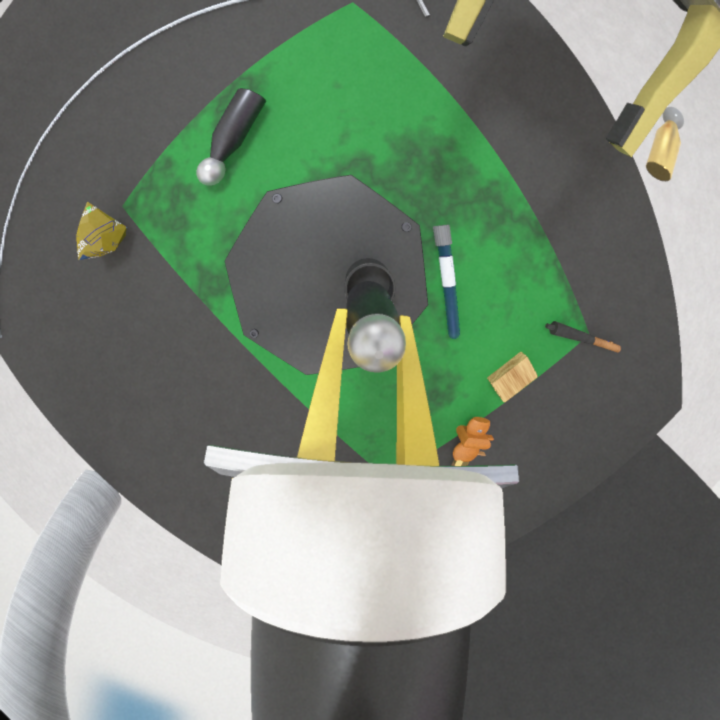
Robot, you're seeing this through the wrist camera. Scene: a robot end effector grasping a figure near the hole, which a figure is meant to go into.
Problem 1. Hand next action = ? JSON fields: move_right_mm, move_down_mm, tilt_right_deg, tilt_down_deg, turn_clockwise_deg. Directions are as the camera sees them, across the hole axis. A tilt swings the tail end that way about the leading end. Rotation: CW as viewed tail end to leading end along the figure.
{"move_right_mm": 2.2, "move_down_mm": -1.4, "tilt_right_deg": 0, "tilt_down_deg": 0, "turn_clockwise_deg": 0}

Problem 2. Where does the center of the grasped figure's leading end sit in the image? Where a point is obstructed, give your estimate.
[368, 301]

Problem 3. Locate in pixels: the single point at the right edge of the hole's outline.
[393, 288]

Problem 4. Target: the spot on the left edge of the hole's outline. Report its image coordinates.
[346, 289]

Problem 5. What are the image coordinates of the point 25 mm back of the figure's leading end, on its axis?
[371, 317]

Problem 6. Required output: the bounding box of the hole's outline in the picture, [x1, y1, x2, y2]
[346, 265, 393, 311]

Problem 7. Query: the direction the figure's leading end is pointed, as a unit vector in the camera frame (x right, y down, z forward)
[-0.04, -0.40, 0.92]

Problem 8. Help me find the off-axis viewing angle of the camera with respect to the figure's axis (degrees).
14

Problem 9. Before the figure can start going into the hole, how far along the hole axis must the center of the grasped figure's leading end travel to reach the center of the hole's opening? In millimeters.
Unclear when looking along the axis: roughly 10 to 28 mm. A side view would help.

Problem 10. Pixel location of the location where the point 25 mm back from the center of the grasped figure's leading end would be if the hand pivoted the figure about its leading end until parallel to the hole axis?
[371, 317]

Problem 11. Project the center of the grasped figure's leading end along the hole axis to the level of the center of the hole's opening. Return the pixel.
[366, 291]
